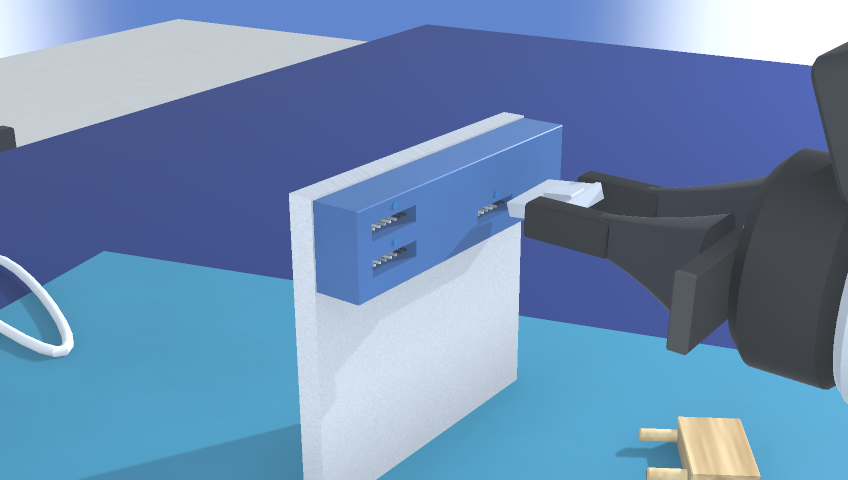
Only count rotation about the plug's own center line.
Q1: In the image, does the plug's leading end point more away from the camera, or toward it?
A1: away
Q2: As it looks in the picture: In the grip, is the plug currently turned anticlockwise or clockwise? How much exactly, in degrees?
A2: 8° anticlockwise
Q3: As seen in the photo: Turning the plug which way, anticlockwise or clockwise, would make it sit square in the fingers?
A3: clockwise
